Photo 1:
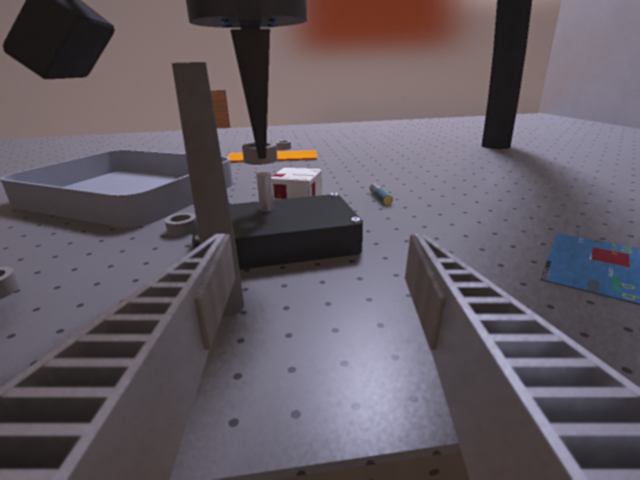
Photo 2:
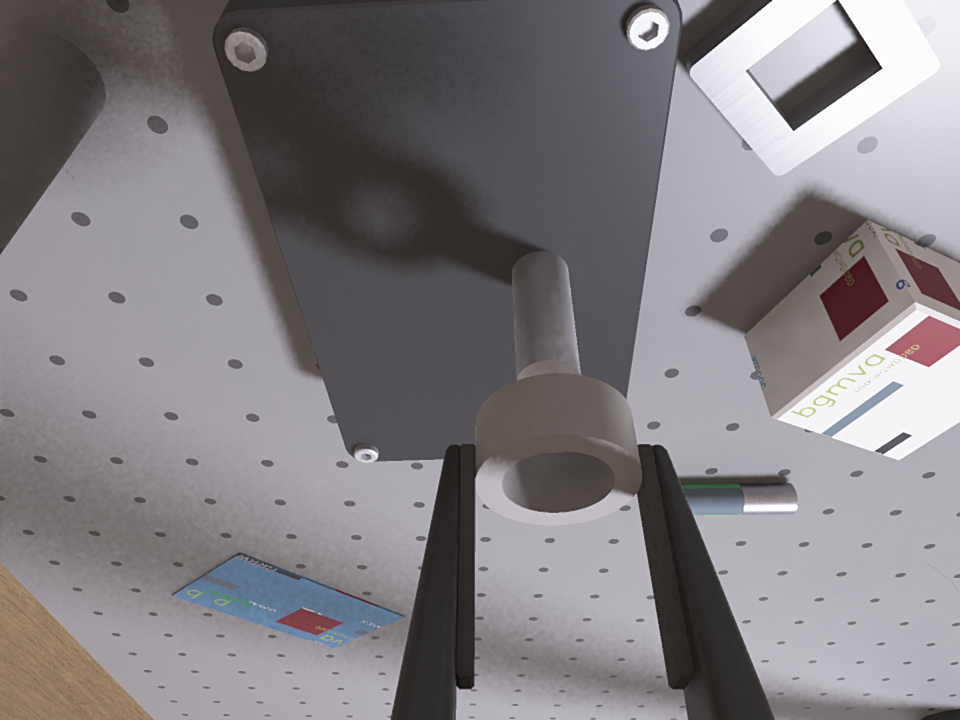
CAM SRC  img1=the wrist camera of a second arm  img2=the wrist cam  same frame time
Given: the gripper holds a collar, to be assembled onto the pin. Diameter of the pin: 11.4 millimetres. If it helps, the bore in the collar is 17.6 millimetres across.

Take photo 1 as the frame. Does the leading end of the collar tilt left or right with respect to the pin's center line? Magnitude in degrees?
0 degrees
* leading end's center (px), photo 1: [260, 160]
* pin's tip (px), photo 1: [263, 173]
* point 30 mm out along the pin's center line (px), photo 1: [259, 133]
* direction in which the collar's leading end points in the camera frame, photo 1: [0.03, 0.91, 0.42]
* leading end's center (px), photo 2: [553, 422]
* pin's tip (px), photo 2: [548, 381]
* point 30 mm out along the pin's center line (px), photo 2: [561, 535]
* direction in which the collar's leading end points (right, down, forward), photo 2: [0.00, -0.74, 0.67]
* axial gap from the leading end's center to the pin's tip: 9.9 mm
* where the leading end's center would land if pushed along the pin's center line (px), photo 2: [549, 377]
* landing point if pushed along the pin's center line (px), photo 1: [262, 173]
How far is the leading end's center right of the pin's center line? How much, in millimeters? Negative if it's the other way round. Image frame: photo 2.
0.2
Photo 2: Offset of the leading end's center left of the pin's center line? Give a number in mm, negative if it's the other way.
-0.2
